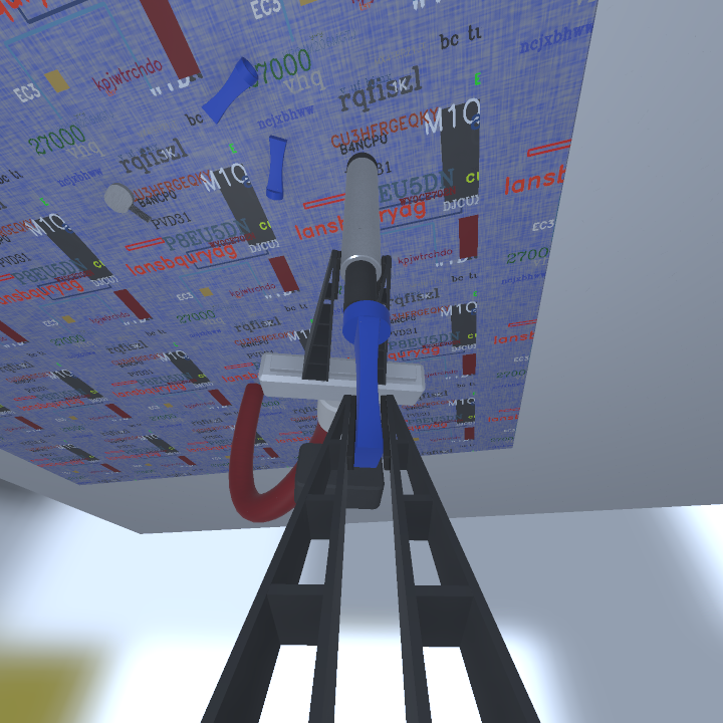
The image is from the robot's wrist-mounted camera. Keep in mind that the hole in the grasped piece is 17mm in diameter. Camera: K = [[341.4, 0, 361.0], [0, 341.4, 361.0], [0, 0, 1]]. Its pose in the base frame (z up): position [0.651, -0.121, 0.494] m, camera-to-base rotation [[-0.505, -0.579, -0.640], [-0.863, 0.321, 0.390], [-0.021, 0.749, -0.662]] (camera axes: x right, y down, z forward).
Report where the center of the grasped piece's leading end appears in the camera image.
[366, 316]
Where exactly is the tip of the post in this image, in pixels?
[360, 312]
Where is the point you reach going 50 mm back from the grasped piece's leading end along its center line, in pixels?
[366, 415]
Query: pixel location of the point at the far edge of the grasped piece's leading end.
[366, 331]
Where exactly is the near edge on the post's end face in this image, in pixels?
[360, 300]
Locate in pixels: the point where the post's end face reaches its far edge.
[360, 323]
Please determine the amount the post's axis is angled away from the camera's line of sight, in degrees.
46.4 degrees
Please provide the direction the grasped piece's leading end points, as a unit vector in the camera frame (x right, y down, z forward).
[0.01, -0.81, 0.58]
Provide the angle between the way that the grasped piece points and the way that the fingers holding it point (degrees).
25.5 degrees
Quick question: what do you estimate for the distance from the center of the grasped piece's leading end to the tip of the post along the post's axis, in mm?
3 mm
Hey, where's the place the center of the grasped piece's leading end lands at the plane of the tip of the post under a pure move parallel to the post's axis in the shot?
[366, 312]
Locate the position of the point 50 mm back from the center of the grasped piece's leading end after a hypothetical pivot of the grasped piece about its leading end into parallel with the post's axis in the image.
[366, 415]
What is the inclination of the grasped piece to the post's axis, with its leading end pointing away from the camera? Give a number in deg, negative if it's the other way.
0.0
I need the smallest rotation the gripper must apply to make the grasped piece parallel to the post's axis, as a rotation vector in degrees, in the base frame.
[0, 0, 0]
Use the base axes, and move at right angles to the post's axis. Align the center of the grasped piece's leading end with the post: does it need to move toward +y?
Yes
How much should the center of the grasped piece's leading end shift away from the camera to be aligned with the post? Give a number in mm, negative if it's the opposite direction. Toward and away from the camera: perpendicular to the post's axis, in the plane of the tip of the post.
0
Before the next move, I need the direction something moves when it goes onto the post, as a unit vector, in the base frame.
[0.10, -0.04, -0.99]
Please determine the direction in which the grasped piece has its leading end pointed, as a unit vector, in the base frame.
[0.10, -0.04, -0.99]
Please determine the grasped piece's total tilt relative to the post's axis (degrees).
0.0 degrees
